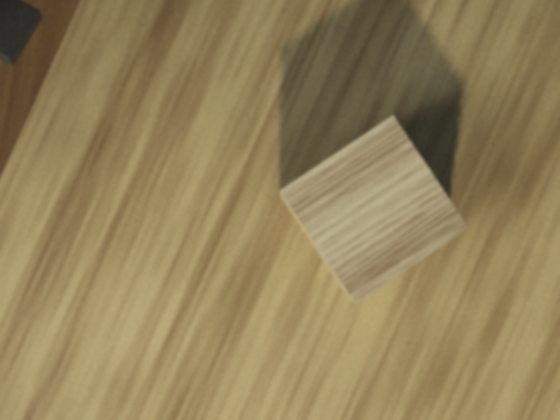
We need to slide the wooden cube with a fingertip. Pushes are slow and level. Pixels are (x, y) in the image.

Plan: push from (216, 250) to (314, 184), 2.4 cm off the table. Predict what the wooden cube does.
It slides, and turns clockwise by about 35° (seen from above).

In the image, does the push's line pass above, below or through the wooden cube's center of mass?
Above it

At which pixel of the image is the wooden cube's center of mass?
(368, 210)
